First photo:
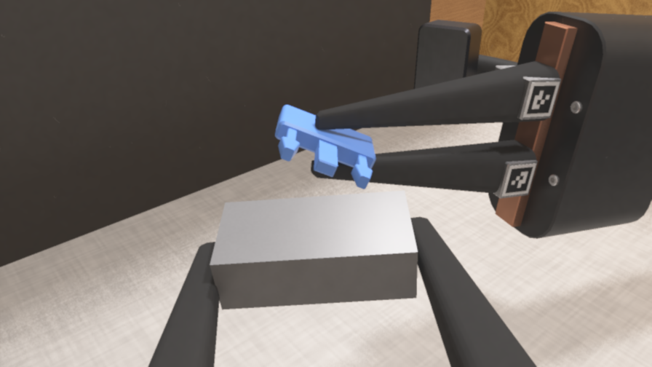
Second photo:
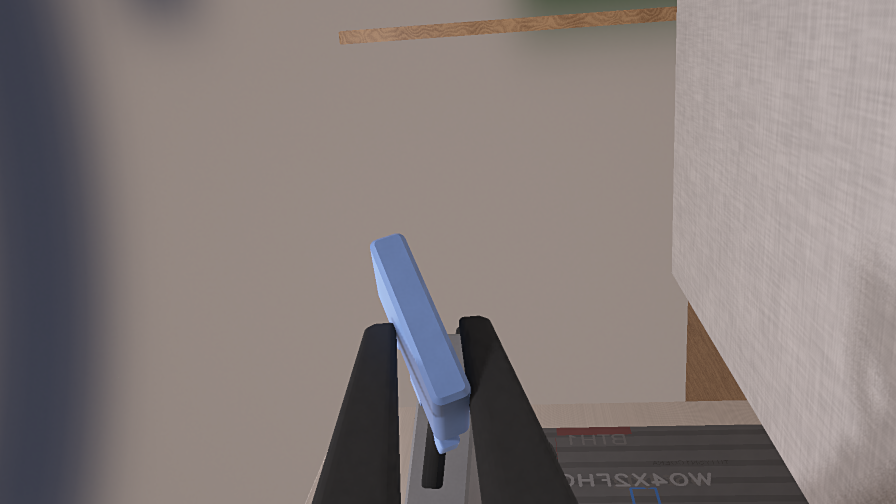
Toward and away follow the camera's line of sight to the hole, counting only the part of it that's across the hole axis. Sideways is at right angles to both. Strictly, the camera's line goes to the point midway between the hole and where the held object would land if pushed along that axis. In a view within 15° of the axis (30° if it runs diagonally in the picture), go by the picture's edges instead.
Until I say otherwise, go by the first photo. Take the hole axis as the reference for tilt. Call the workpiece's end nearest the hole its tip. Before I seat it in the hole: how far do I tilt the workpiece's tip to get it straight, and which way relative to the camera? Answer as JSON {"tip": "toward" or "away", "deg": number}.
{"tip": "away", "deg": 9}
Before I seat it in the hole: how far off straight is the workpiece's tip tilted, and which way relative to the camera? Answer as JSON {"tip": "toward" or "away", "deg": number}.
{"tip": "toward", "deg": 9}
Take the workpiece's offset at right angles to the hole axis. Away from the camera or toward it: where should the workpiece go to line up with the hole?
Toward it
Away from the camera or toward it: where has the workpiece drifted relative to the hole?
Away from it
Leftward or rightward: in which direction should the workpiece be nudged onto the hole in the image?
Leftward
